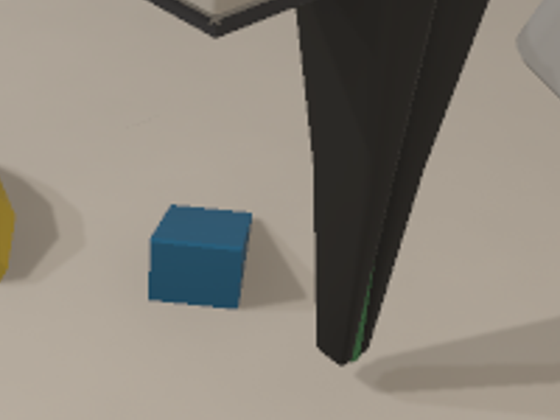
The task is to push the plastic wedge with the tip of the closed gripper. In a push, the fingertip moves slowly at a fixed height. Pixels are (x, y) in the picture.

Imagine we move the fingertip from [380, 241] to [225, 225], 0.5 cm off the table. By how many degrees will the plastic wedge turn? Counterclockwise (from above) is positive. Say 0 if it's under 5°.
26
